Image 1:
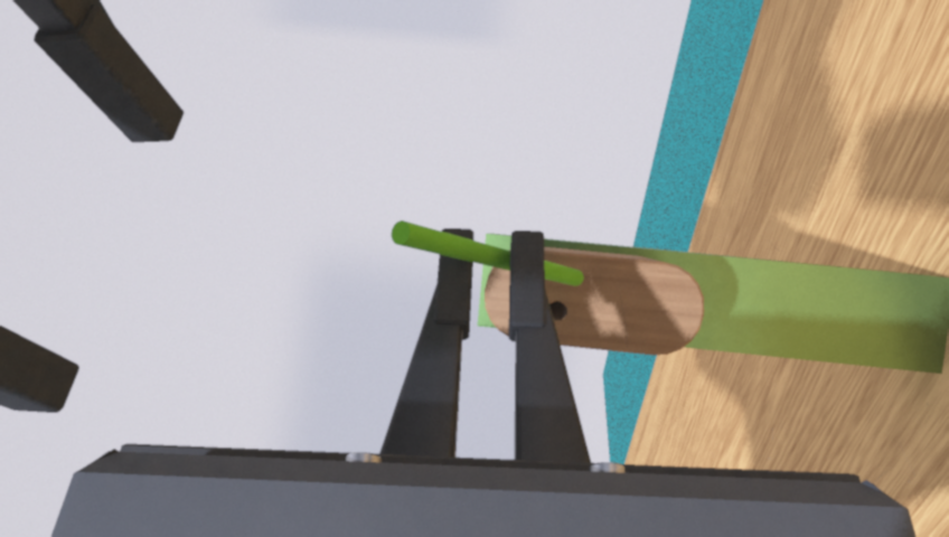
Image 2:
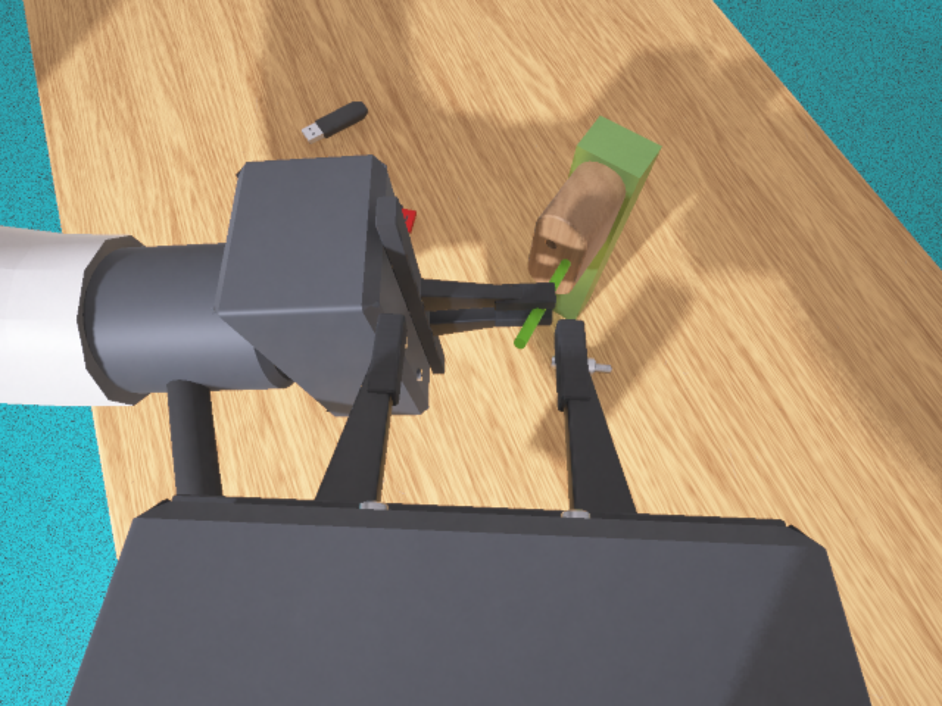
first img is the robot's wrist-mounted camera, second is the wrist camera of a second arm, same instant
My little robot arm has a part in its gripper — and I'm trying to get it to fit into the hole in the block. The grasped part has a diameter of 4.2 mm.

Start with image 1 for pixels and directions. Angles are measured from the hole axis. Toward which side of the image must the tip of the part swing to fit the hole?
Left
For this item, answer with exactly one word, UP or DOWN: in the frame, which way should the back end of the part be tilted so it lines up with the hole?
DOWN
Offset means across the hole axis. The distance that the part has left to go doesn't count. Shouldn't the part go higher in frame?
No
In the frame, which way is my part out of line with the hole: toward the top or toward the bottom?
top
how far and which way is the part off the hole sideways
4.6 mm right
